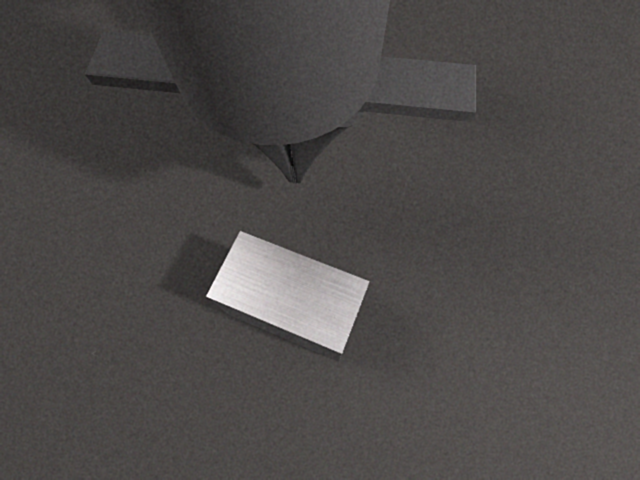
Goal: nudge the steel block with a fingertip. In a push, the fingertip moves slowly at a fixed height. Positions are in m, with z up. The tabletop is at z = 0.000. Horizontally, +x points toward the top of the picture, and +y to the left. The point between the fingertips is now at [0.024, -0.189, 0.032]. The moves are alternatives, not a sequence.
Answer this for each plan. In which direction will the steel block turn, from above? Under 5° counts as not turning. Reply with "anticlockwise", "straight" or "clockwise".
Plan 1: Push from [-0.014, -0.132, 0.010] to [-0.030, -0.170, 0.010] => straight
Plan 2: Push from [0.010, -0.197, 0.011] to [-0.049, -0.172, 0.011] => anticlockwise
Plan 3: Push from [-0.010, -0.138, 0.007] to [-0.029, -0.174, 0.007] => straight
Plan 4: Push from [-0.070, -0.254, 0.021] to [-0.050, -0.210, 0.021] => straight
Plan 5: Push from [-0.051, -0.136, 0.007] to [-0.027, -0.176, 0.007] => clockwise
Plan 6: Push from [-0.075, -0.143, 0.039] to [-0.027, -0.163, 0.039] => clockwise
